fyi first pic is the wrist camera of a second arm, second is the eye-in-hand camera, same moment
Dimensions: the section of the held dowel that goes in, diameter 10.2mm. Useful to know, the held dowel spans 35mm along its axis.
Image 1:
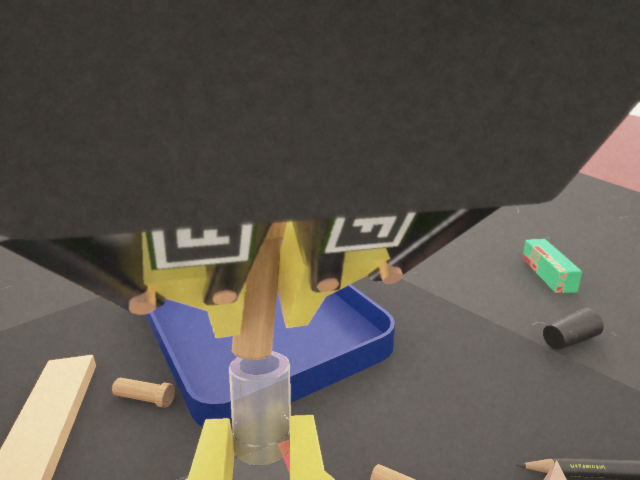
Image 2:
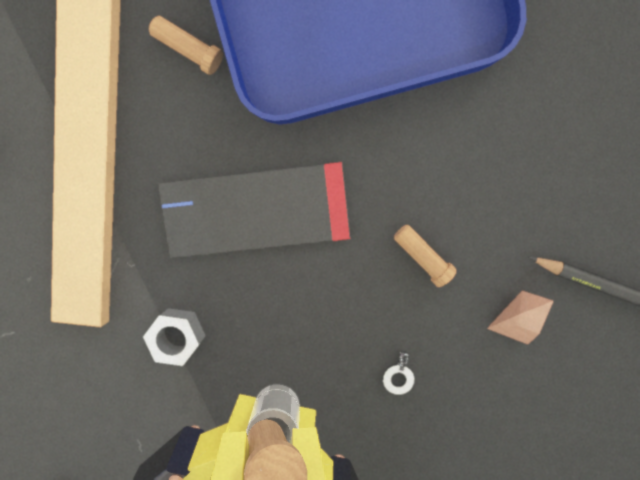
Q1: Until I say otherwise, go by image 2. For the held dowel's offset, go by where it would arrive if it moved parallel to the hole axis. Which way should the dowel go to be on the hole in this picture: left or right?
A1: right
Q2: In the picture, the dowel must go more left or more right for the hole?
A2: More right
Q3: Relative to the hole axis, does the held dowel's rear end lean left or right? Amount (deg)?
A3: Right, 7 deg
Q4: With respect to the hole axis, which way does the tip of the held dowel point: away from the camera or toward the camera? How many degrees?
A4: Away, 10 deg
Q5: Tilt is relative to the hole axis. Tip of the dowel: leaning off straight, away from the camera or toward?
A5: Away
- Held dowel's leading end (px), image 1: (251, 354)
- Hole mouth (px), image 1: (259, 364)
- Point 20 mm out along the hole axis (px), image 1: (256, 290)
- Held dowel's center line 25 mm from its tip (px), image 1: (259, 257)
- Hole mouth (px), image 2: (272, 435)
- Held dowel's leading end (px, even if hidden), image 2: (265, 437)
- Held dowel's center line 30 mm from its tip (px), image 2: (274, 470)
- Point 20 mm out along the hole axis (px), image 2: (267, 468)
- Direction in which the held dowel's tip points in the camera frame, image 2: [-0.19, 0.18, 0.97]
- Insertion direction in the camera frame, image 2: [-0.05, 0.03, 1.00]
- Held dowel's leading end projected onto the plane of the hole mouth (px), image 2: (266, 433)
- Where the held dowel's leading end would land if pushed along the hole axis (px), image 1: (252, 364)
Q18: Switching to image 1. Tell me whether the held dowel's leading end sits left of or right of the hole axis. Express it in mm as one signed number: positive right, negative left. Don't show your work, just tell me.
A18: -1.9
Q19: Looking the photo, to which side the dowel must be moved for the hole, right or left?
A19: Right
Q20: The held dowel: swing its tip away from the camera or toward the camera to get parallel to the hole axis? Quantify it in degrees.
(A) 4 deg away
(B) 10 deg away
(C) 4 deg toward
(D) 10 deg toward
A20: B
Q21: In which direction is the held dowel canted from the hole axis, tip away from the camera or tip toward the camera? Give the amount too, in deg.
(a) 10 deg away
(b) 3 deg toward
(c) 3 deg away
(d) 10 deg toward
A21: d
